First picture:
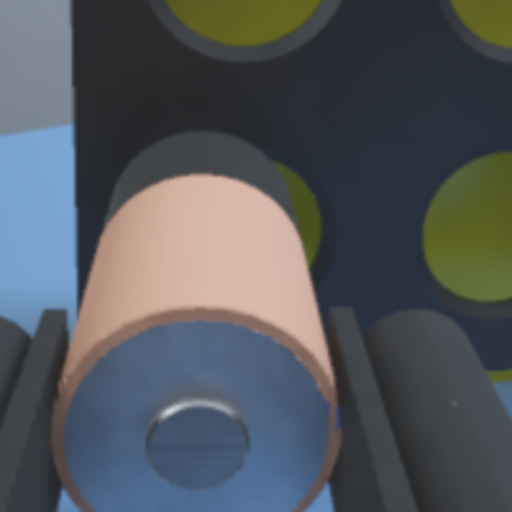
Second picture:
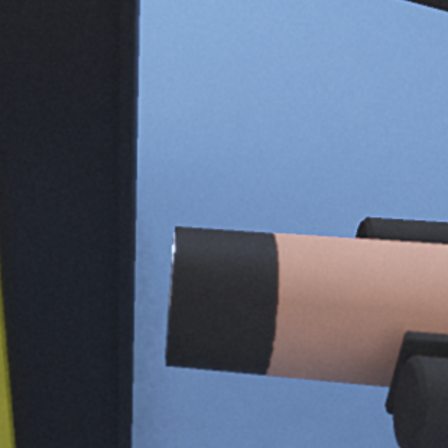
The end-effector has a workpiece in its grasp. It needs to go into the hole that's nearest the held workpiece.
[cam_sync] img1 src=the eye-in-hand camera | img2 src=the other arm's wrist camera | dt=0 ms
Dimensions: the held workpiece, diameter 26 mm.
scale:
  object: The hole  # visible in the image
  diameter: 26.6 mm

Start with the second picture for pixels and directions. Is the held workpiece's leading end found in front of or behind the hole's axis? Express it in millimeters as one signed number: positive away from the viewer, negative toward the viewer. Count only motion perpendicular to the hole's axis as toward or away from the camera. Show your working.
The second picture: tip at (169, 295), hole at (133, 303)
The first picture: tip at (201, 216), hole at (238, 239)
Let g be the gap along the axis, d the offset away from the second picture's camera, and s the offset downward in the second picture
s ≈ -1.6 mm
In the second picture it looks 6.6 mm out along the axis: 1.0 g - 0.01 d = 6.6
In the first picture it looks -4.6 mm out along the axis: 0.4 g + 0.71 d + 0.57 s = -4.6
Solving: g = 6.5 mm, d = -8.9 mm
So: -8.9
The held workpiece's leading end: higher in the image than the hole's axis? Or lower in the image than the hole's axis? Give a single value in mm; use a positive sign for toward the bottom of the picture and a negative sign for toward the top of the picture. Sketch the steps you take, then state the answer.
Tip at (169, 295), hole at (133, 303)
Gap along the axis ≈ 6.5 mm
Pushed straight in, it lands at (133, 294)
Its miss has a component of 8.2 px toward the top of the picture
Scale that way ≈ 5.22 px/mm
Offset = 8.2 / 5.22 = 1.6 mm
So: -1.6
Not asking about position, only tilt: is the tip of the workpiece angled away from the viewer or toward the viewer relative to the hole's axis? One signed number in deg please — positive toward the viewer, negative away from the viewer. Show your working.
Tip at (169, 295)
30 mm back along its center line: (335, 309)
If it were straight, that would be at (334, 299)
The difference has a component of 1.7 px toward the viewer
At about 1.42 px/mm, that's 1.7 / 1.42 = 1.2 mm
Its tail end leans asin(1.2 / 30) = 2° that way, so its tip points away from the viewer
So: -2
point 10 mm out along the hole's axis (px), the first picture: (246, 267)
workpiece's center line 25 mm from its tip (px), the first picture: (200, 301)
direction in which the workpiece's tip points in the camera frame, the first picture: [-0.08, -0.27, 0.96]
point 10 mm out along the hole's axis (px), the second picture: (184, 304)
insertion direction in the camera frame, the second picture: [-1.00, -0.01, 0.10]
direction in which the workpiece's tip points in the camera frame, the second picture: [-0.99, -0.07, 0.14]
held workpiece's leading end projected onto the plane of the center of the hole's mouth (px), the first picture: (199, 200)
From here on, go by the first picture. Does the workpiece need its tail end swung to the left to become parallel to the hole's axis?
no
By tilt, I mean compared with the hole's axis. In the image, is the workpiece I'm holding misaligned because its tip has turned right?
Yes
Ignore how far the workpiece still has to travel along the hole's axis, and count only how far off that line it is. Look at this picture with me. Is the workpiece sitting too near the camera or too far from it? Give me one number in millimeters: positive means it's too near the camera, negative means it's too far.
+7.7 mm
